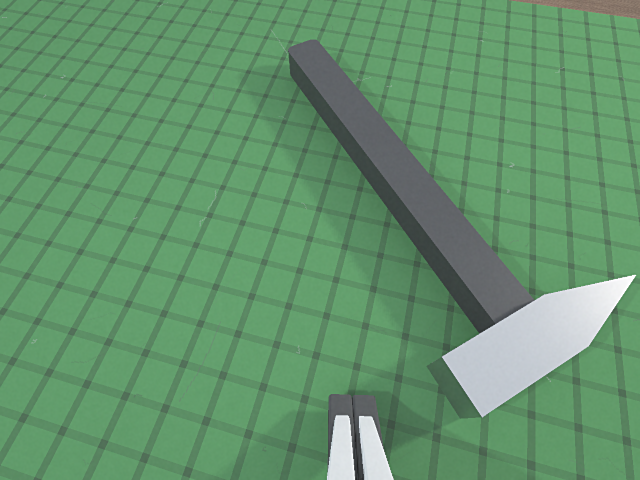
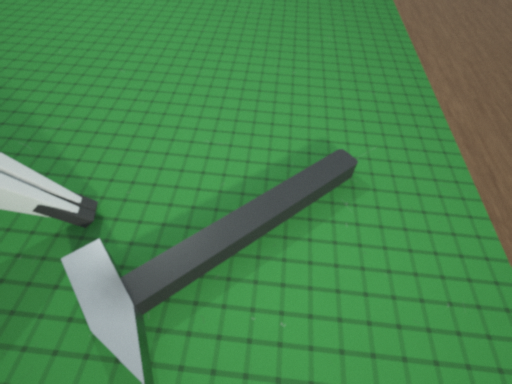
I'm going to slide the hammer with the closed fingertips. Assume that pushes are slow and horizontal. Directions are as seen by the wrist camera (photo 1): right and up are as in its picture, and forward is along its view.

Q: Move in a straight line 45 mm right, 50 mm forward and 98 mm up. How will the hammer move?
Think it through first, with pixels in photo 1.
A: The push goes from (351, 406) to (435, 157).
In photo 1, it goes mostly up.
The center of mass is at (500, 315). Projected to the push's height, it's at (494, 319).
The push's line passes left of the center of mass.
Pushing up, left of the center of mass, turns it clockwise.
Answer: It slides, and turns clockwise by about 25° (seen from above).
